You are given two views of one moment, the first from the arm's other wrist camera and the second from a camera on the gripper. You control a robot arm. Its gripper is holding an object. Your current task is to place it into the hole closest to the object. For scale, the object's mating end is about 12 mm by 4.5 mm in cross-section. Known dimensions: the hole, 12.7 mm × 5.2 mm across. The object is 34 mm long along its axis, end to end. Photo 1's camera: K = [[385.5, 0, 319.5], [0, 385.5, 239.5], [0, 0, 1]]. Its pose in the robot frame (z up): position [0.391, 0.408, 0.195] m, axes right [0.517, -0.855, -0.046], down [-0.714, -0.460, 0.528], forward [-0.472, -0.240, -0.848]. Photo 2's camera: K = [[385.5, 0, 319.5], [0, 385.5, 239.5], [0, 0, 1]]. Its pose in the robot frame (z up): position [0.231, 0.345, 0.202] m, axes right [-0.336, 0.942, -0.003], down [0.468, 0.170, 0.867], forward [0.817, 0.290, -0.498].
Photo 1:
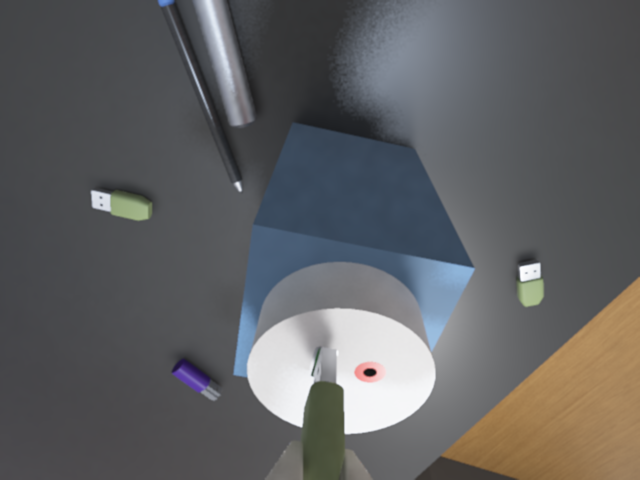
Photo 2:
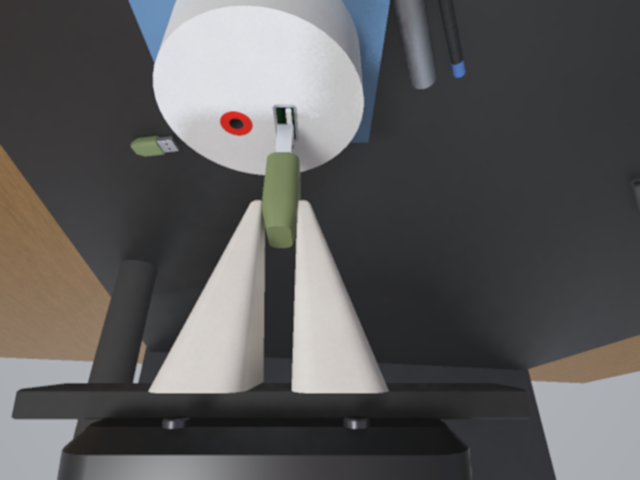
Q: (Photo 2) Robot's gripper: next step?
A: Move the object 3.9 mm closer to the camera. Then guide it straight in.

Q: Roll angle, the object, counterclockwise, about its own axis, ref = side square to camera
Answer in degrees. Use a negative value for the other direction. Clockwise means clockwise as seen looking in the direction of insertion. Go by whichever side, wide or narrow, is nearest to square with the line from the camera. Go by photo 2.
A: 7
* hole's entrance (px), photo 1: (322, 364)
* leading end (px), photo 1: (325, 361)
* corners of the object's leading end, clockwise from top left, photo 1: (321, 346), (337, 348), (328, 375), (313, 373)
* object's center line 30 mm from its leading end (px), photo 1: (320, 470)
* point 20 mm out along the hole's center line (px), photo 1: (319, 427)
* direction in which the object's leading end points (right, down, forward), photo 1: [0.05, -0.55, 0.84]
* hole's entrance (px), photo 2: (286, 123)
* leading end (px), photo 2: (286, 139)
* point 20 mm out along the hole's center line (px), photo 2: (282, 177)
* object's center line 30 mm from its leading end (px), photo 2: (280, 223)
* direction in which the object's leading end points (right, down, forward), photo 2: [0.01, -0.86, 0.52]
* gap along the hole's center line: 2.2 mm
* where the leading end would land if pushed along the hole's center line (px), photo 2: (287, 133)
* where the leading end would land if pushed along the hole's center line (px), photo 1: (325, 355)

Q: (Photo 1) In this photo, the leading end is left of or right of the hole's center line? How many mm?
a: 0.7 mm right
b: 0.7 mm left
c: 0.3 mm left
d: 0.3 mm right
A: a

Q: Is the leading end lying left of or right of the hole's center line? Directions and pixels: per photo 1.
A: right
